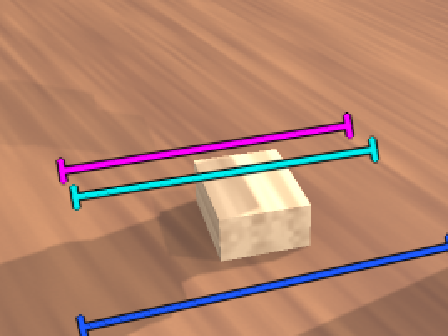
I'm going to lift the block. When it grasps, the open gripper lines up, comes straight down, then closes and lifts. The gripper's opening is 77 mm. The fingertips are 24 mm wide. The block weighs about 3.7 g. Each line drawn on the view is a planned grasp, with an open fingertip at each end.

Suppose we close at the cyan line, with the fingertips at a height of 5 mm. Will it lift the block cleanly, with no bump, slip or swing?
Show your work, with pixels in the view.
Open fingertips: (75, 197) and (373, 149)
Way in: clear.
The fingers overlap it by 6 mm from their tips.
Width at the pads: 20 mm
Once gripped, the pads press on it head-on.
Weight: about 3.7 g
Center of mass: (250, 202), 10 mm horizontally from the middle of where it's gripped
The pads can hold that.
Answer: Yes.
